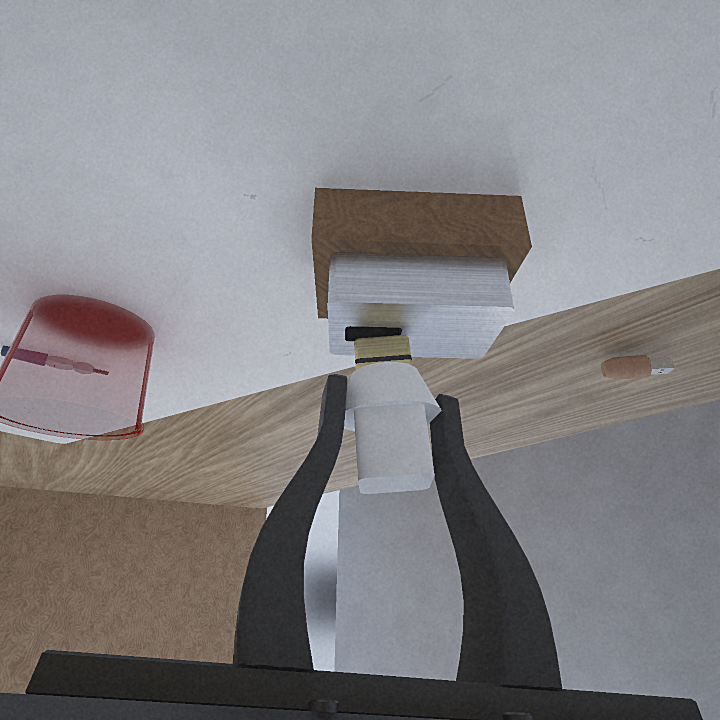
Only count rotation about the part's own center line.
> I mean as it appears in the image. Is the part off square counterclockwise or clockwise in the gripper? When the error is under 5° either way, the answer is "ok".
counterclockwise
